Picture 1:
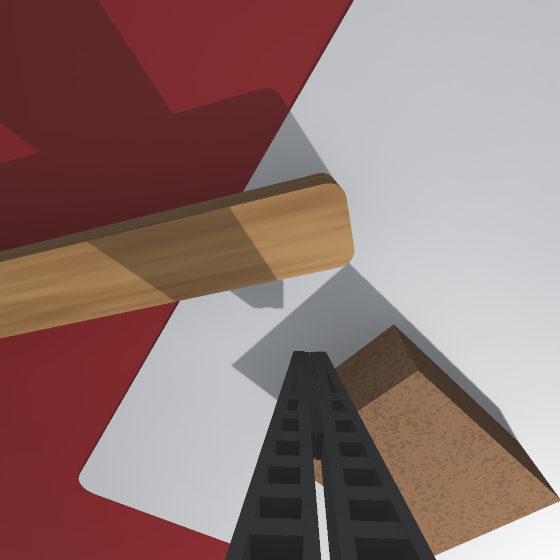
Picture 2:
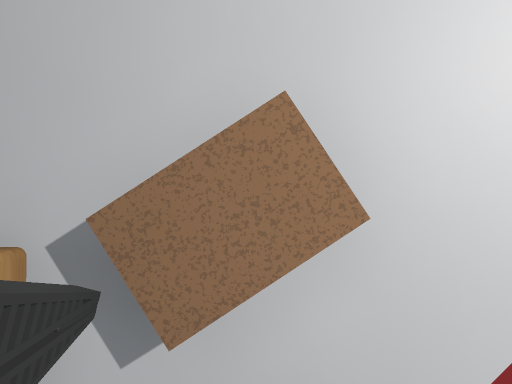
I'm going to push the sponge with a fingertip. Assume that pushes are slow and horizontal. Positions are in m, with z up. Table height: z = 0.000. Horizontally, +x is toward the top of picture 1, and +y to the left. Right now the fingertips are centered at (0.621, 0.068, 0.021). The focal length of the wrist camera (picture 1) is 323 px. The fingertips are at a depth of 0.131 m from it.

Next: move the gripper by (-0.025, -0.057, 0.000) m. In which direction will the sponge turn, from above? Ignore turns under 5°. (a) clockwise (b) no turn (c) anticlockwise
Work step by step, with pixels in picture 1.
The push goes from (309, 363) to (438, 411).
In picture 1, it goes mostly right.
The center of mass is at (414, 450). Projected to the push's height, it's at (418, 461).
The push's line passes above the center of mass.
Pushing right, above the center of mass, turns it clockwise.
Answer: a

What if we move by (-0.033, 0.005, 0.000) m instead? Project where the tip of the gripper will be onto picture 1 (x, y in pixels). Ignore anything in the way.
(296, 422)

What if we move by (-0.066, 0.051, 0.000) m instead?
(202, 467)

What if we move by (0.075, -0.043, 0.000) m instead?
(462, 169)

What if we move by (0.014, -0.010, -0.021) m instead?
(329, 308)

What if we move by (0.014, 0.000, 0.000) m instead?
(310, 336)
